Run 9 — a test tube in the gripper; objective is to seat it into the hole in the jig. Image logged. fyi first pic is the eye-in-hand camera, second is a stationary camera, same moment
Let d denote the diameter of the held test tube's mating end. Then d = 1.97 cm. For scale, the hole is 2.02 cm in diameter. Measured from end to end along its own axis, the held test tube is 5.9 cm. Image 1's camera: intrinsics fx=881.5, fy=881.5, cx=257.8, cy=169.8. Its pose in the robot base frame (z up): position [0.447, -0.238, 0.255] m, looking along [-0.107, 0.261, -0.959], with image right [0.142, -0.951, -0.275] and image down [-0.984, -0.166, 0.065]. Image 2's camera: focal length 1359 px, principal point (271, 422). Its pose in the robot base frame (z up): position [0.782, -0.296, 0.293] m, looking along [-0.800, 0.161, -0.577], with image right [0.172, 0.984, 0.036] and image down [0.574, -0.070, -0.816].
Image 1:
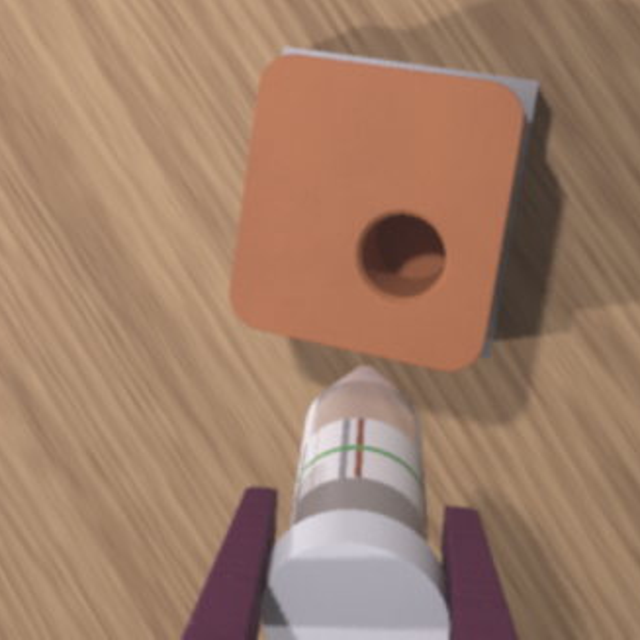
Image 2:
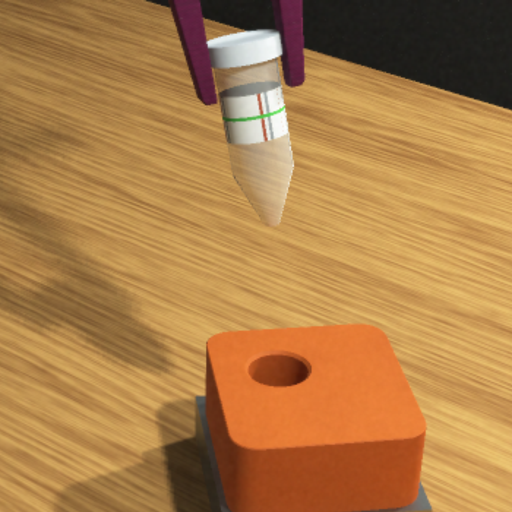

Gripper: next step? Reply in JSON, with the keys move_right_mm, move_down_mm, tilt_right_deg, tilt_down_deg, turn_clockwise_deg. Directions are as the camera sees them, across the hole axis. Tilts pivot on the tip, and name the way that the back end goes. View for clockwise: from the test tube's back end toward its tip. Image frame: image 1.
{"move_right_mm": 1.4, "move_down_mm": -15.9, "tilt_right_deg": -7, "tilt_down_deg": -13, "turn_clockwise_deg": 0}
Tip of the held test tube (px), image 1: (366, 377)
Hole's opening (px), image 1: (402, 256)
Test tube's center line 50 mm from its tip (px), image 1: (356, 567)
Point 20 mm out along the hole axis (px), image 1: (391, 271)
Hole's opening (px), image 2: (278, 368)
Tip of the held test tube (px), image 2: (272, 224)
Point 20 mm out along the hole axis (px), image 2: (280, 316)
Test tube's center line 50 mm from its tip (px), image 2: (246, 69)
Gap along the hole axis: 45.3 mm
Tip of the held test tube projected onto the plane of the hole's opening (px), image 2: (267, 343)
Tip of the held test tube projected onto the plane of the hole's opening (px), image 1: (395, 322)

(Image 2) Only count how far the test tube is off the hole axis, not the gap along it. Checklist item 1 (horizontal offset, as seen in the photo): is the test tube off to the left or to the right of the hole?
Left

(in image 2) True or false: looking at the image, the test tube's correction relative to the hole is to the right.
True
